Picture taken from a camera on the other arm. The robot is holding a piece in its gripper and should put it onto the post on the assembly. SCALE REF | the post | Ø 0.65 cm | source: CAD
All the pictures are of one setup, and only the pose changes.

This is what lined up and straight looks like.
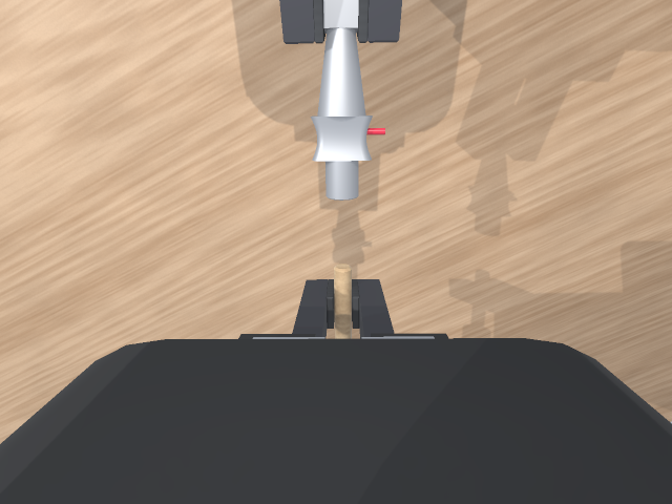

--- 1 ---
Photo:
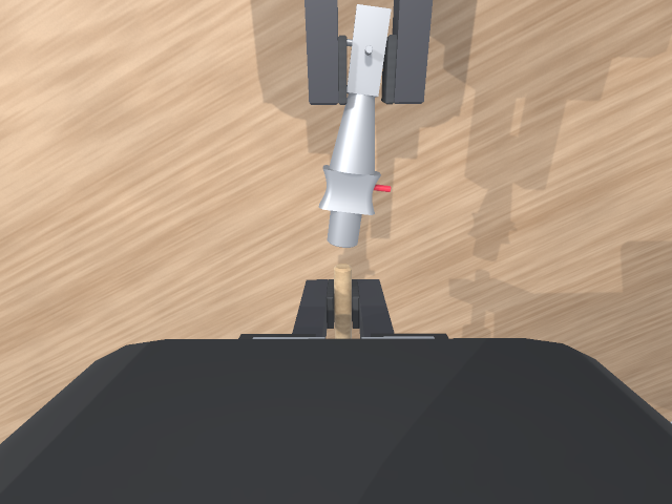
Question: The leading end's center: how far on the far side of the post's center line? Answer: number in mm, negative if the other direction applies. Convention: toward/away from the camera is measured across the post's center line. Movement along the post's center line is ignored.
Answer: -0.1

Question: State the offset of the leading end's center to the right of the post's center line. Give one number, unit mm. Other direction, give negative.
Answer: -0.1

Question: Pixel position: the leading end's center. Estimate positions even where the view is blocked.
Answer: [342, 242]

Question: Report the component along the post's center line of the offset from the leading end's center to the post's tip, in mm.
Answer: 9.2
